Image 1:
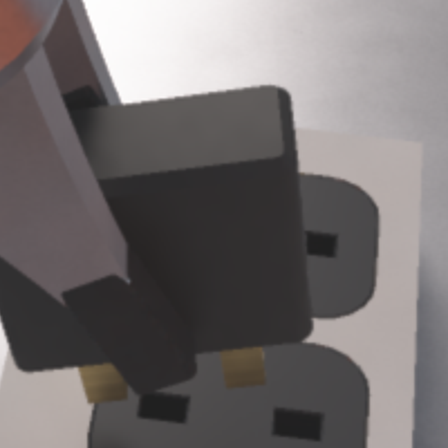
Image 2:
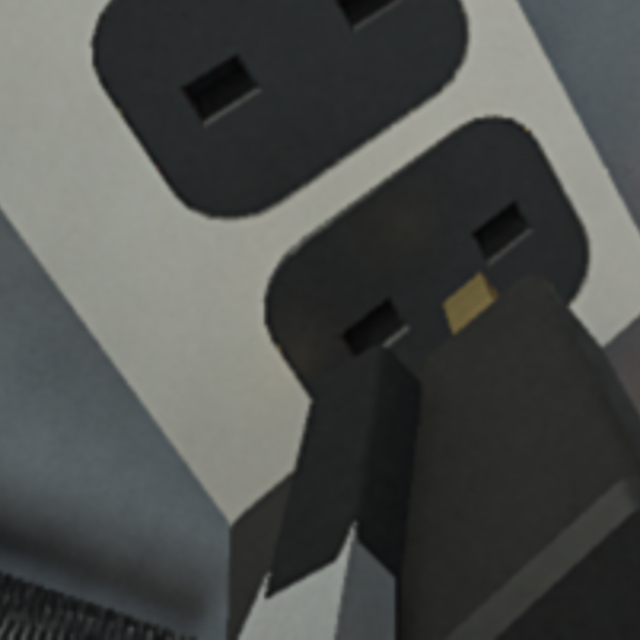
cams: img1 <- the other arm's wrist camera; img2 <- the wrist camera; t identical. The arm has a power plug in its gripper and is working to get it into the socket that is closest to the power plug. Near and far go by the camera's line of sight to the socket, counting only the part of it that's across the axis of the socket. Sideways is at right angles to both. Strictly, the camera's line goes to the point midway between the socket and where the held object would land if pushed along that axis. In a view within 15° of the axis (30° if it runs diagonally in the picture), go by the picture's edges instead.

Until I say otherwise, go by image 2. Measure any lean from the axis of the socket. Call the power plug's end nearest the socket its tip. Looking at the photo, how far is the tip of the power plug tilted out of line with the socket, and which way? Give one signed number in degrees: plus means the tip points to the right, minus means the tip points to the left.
11°
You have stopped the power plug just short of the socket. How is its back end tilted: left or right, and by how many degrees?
Left, 11°
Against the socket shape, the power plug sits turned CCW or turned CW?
CCW
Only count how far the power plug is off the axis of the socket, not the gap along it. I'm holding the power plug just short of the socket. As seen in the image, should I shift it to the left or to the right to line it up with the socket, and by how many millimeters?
To the right, 9.2 mm
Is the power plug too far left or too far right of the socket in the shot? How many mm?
Left, 9.2 mm
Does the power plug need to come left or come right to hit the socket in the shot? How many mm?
Right, 9.2 mm
